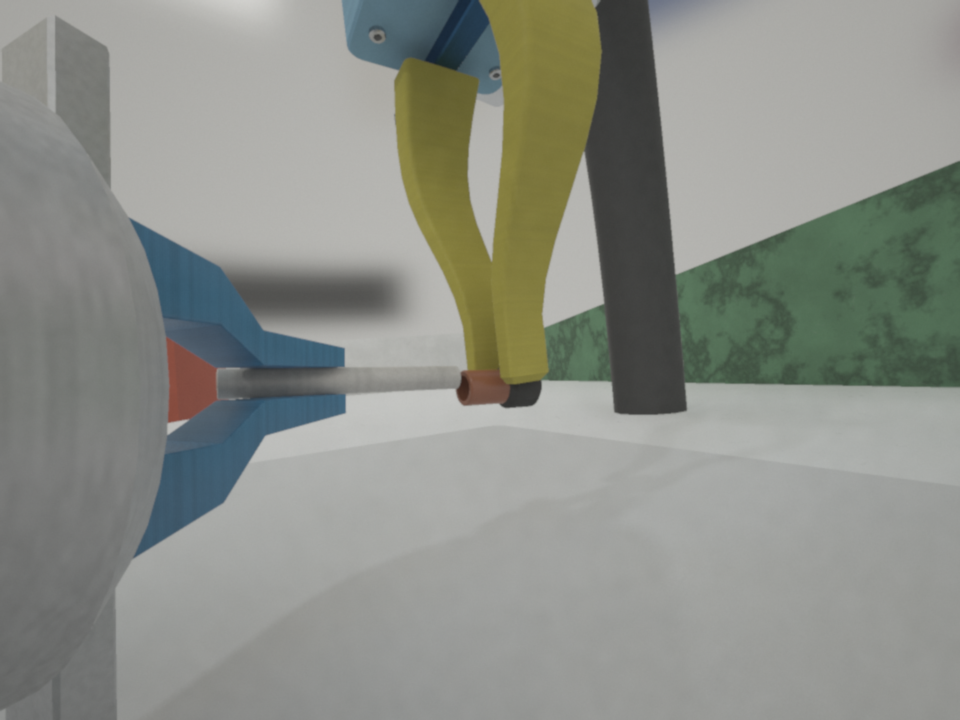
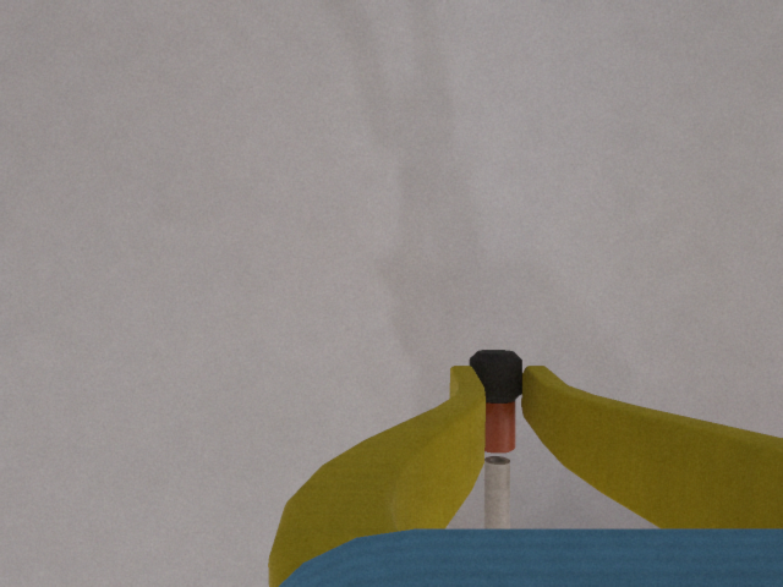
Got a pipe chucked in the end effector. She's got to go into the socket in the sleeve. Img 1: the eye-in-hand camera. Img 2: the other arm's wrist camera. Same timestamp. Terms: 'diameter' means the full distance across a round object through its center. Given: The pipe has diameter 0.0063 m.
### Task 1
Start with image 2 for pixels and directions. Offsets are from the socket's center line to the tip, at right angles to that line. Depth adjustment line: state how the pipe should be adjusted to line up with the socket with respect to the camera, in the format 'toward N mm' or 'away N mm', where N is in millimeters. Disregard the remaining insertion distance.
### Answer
away 3.0 mm
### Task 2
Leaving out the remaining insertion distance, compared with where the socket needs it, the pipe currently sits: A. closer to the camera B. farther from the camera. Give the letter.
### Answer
A
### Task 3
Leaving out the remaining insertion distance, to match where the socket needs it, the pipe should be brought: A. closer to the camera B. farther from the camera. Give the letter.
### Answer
B
